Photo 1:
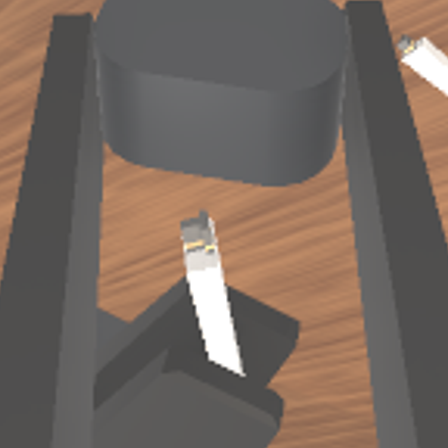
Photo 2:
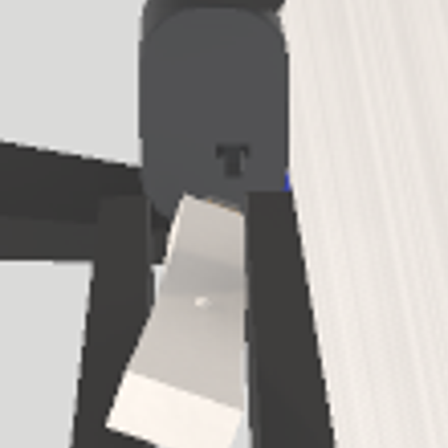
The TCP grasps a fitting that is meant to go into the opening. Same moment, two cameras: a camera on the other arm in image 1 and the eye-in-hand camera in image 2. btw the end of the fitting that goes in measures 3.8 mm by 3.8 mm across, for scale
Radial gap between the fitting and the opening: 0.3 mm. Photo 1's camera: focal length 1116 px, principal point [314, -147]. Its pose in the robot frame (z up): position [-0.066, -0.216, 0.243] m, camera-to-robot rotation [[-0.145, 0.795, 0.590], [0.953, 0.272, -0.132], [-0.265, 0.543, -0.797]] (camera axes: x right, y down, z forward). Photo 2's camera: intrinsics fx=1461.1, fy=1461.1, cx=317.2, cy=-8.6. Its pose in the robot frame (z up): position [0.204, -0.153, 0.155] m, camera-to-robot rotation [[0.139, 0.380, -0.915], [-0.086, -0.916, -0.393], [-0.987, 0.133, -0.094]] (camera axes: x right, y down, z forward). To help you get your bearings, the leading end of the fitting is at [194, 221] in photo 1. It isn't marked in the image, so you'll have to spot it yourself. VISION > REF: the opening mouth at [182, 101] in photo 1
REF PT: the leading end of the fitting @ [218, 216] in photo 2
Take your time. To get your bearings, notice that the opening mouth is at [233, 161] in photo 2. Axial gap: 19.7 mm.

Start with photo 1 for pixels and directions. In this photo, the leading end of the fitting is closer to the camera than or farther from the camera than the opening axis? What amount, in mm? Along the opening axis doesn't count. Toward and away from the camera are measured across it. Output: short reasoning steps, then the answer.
Photo 1: leading end at [194, 221], opening at [182, 101]
Photo 2: leading end at [218, 216], opening at [233, 161]
Let g be the gap along the axis, d the offset away from photo 1's camera, and s the offset to the right in photo 1
s ≈ 1.4 mm
In photo 1 it looks 15.9 mm out along the axis: 0.69 g - 0.72 d = 15.9
In photo 2 it looks -2.4 mm across the axis (right is positive): 0.94 d + 0.35 s = -2.4
Solving: g = 19.8 mm, d = -3.1 mm
So: 3.1 mm closer

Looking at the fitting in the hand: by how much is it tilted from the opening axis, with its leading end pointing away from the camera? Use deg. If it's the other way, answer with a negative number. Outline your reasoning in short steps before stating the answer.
Leading end at [194, 221]
20 mm back along its center line: [217, 325]
If it were straight, that would be at [194, 311]
The difference has a component of 16.7 px closer to the camera
At about 6.23 px/mm, that's 16.7 / 6.23 = 2.7 mm
Its rear end leans asin(2.7 / 20) = 8° that way, so its leading end points farther from the camera
So: 8

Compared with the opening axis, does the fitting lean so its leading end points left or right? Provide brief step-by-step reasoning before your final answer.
Leading end at [194, 221]
20 mm back along its center line: [217, 325]
If it were straight, that would be at [194, 311]
The difference has a component of 23.0 px right
At about 6.99 px/mm, that's 23.0 / 6.99 = 3.3 mm
Its rear end leans asin(3.3 / 20) = 9° that way, so its leading end points left
So: left
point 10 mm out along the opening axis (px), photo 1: [183, 155]
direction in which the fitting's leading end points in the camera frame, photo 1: [-0.12, -0.89, -0.45]
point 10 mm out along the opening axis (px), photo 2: [237, 195]
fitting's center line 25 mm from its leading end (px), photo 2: [203, 283]
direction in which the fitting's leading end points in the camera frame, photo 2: [-0.01, -0.10, 0.99]
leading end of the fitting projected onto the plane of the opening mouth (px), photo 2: [212, 146]
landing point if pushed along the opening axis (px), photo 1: [193, 119]

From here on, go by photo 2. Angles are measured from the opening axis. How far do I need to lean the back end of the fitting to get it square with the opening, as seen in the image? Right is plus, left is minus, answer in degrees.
4°

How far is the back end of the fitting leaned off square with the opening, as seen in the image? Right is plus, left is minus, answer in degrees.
-4°

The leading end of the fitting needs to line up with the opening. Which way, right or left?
right
